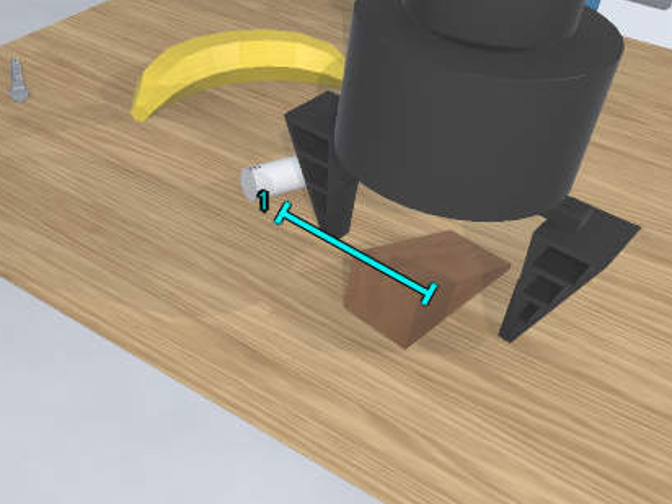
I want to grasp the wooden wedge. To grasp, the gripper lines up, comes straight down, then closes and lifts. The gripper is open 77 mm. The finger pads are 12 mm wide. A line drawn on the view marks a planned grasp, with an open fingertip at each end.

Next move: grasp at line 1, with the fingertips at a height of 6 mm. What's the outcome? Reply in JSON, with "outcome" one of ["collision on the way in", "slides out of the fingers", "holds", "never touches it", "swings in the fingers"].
{"outcome": "collision on the way in"}
